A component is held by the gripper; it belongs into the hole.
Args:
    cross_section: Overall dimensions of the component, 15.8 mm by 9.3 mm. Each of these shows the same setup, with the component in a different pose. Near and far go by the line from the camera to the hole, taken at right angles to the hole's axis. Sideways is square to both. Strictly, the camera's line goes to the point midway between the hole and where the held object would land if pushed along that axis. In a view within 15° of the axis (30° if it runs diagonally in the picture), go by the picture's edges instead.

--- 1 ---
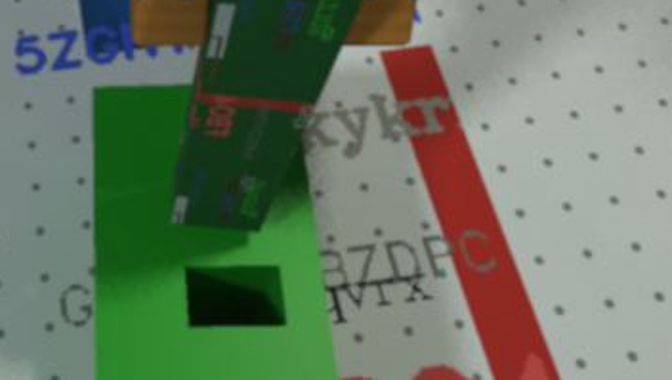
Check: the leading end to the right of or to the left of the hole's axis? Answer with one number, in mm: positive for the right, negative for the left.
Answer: -8.1
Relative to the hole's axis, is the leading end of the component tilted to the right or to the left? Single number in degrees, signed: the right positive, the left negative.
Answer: -1
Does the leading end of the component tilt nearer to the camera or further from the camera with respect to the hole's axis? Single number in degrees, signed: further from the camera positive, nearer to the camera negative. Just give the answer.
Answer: -6
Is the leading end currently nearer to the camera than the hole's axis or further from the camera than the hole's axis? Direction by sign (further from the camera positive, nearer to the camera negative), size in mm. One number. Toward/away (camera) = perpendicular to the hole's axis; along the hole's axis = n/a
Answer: 13.2
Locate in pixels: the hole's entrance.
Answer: (234, 295)

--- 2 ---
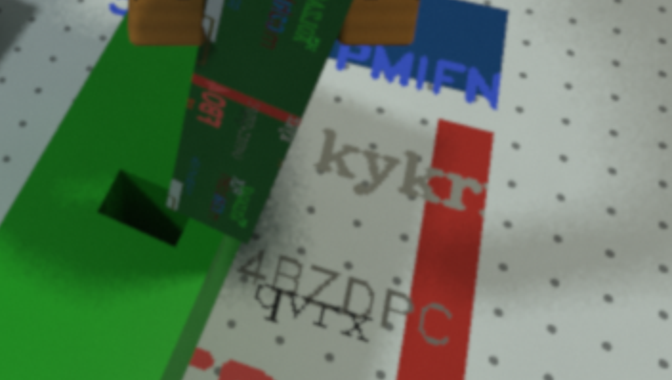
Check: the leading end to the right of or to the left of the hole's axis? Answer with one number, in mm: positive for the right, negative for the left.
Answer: 13.1
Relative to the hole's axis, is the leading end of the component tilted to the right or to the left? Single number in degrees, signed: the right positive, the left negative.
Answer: -4
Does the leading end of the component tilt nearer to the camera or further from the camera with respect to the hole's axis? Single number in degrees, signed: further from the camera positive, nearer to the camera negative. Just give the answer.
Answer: -1
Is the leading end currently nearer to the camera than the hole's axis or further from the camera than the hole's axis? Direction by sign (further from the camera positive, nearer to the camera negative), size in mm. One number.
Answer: -4.3
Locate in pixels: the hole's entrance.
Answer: (147, 206)

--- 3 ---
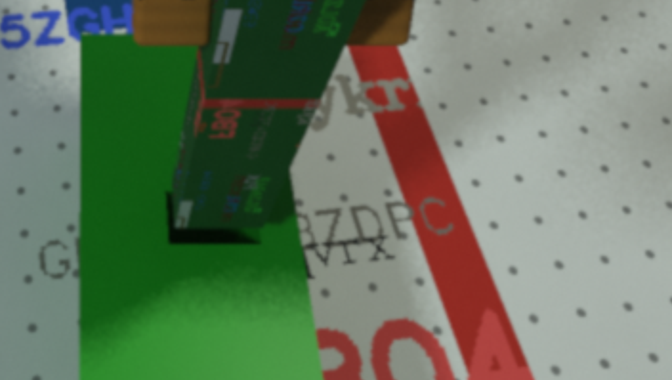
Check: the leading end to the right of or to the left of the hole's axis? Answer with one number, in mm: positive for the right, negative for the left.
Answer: 0.0
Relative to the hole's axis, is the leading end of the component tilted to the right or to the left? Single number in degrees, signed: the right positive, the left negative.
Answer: 0
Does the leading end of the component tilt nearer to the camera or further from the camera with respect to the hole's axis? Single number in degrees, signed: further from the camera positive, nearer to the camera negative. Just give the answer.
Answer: 0
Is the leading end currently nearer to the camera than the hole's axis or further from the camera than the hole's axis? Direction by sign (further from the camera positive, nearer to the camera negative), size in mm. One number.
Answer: 0.0
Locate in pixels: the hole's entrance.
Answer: (212, 217)

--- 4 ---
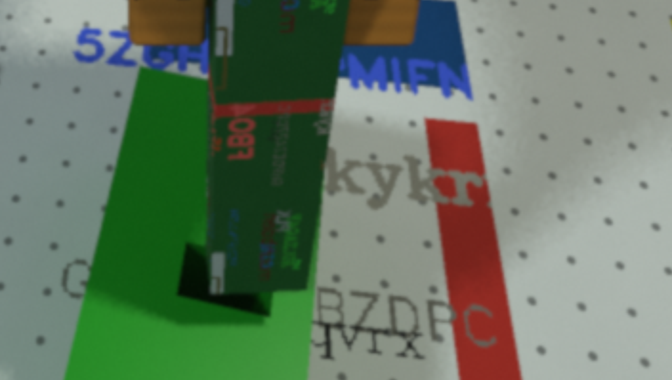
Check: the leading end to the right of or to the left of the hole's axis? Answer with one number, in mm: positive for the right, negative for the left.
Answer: 3.8
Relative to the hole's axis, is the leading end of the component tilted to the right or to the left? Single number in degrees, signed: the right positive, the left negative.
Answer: 12
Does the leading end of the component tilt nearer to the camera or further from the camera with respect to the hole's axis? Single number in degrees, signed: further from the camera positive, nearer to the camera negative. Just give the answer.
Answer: -11
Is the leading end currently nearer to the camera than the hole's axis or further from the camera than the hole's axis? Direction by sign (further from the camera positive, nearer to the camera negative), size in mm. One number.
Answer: -1.1
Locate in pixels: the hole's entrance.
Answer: (227, 278)
